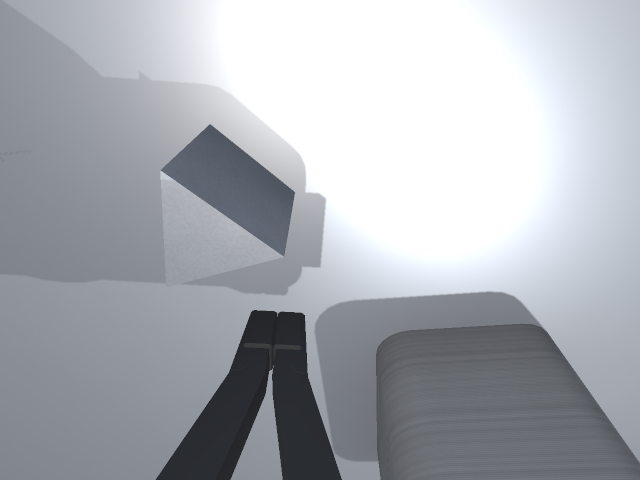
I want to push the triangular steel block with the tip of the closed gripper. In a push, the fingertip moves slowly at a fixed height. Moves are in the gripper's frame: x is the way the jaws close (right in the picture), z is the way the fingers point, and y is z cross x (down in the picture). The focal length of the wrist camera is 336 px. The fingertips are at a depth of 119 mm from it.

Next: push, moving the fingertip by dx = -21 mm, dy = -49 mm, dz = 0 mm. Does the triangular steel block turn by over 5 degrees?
Yes
